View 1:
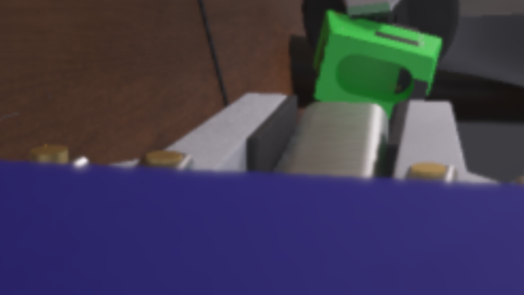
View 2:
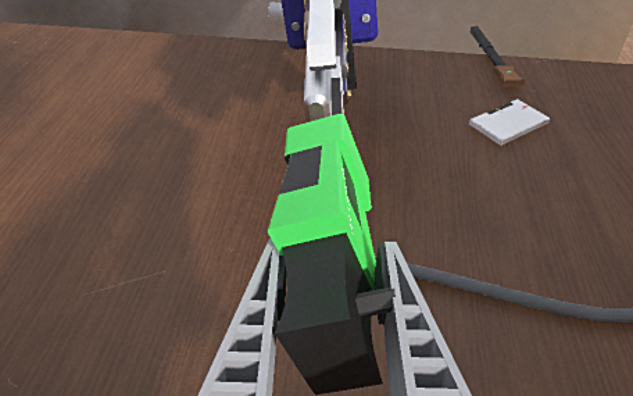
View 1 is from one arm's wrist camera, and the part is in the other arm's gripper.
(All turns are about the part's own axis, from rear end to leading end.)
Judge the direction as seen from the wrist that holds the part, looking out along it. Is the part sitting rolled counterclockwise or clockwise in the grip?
Counterclockwise
